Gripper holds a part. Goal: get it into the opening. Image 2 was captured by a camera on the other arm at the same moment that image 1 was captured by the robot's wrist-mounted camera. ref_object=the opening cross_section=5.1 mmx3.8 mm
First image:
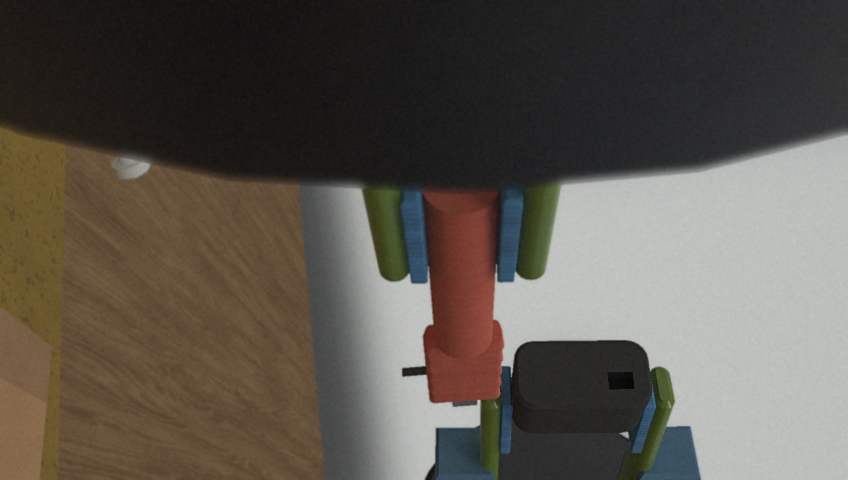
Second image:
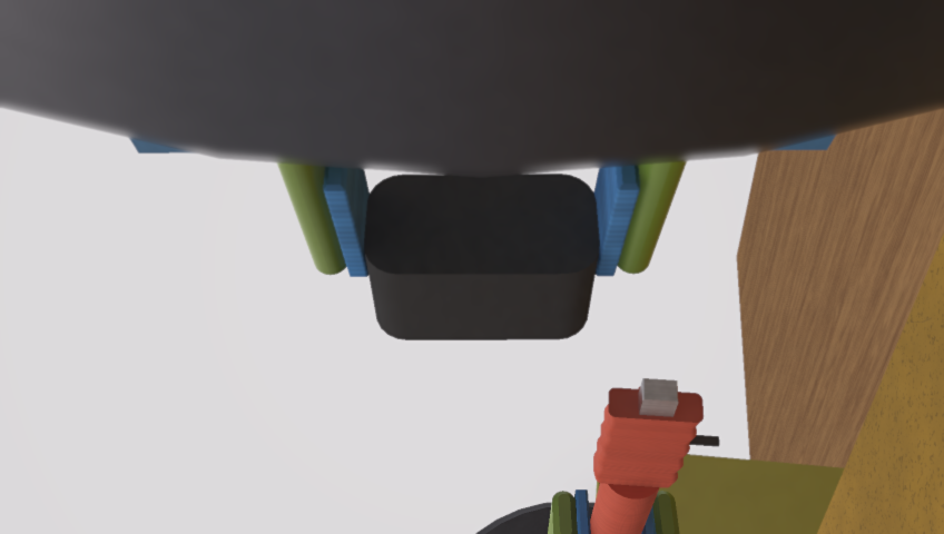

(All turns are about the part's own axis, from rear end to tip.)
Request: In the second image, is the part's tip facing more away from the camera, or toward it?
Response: Toward

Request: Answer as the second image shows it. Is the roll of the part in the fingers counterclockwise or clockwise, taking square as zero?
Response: Clockwise
